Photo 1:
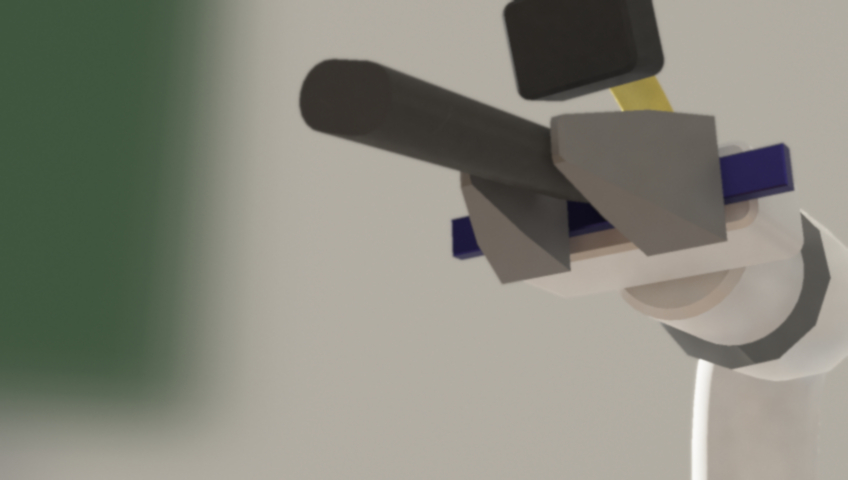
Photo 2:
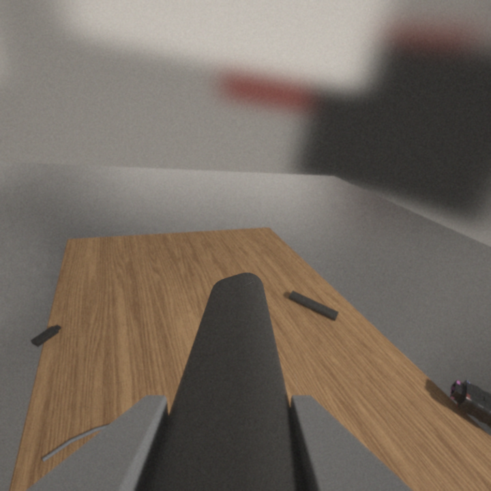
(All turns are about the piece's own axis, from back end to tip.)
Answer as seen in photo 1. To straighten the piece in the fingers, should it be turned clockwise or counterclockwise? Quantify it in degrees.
18° counterclockwise

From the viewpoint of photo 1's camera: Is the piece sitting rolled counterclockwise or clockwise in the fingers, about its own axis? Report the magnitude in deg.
18° clockwise
